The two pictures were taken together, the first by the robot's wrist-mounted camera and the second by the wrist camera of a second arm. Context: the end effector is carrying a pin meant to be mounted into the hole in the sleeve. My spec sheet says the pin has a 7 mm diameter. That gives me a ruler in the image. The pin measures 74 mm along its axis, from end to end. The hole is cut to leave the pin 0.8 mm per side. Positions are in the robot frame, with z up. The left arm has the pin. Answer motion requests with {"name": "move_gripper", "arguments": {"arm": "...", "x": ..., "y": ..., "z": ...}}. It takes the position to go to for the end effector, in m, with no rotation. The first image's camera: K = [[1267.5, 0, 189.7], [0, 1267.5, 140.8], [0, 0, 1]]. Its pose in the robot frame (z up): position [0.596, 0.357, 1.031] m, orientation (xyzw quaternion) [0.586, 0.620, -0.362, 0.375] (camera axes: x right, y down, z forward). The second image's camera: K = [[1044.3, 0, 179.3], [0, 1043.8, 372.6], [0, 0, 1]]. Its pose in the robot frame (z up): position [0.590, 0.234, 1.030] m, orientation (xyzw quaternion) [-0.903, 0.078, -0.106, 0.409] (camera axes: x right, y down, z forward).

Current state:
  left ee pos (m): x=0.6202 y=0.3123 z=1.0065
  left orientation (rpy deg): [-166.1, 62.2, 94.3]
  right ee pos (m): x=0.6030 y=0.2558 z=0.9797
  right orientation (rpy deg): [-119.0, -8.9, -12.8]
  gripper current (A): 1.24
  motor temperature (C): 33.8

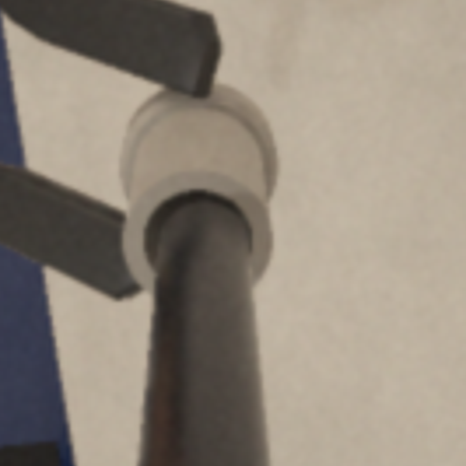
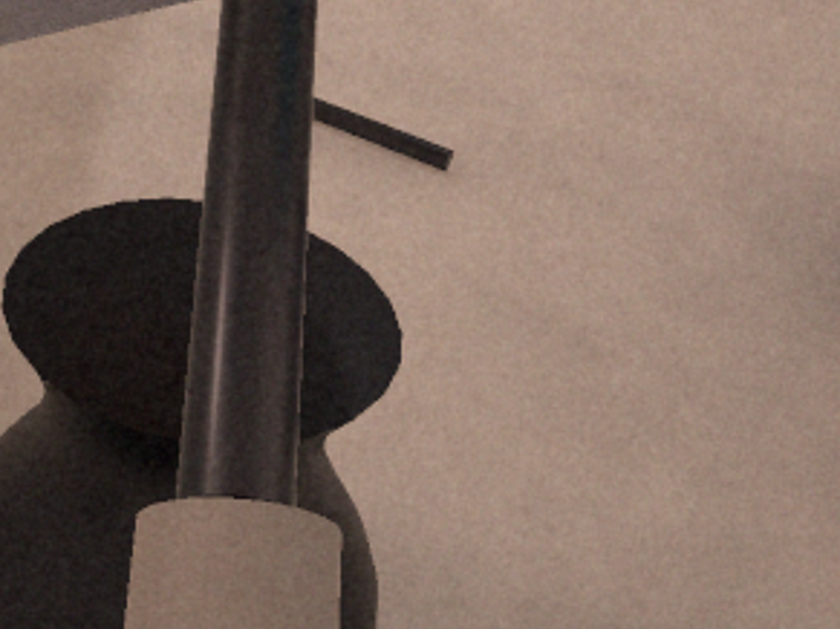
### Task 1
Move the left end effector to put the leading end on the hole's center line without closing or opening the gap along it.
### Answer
{"name": "move_gripper", "arguments": {"arm": "left", "x": 0.6204, "y": 0.3121, "z": 1.0069}}
